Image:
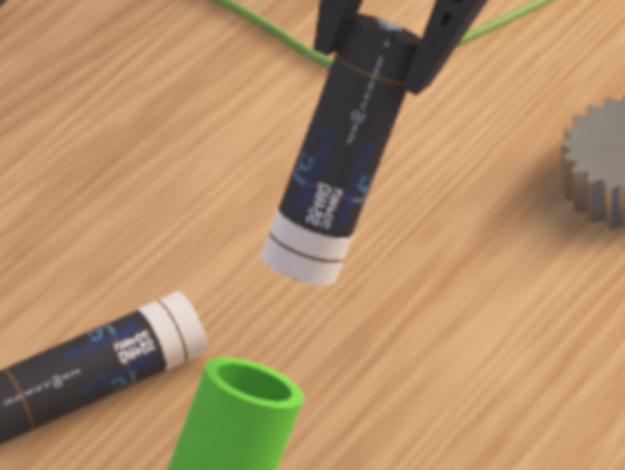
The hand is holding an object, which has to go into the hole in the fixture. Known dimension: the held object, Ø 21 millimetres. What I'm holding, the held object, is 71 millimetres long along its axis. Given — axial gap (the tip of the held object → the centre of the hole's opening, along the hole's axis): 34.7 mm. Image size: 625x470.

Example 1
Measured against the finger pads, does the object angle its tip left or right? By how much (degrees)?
Right, 0.8°

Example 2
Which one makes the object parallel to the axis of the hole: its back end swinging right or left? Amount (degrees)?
Right, 0.1°
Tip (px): (297, 268)
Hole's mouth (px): (254, 382)
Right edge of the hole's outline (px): (291, 395)
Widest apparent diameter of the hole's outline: 79 px
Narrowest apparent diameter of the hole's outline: 29 px
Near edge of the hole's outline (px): (249, 395)
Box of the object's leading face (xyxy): [260, 250, 334, 286]
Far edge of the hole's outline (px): (259, 369)
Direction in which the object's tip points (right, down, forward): [-0.38, 0.89, 0.27]
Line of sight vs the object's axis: 71.9°
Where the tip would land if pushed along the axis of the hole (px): (254, 382)
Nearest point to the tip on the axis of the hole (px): (297, 268)
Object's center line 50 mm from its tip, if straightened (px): (362, 98)
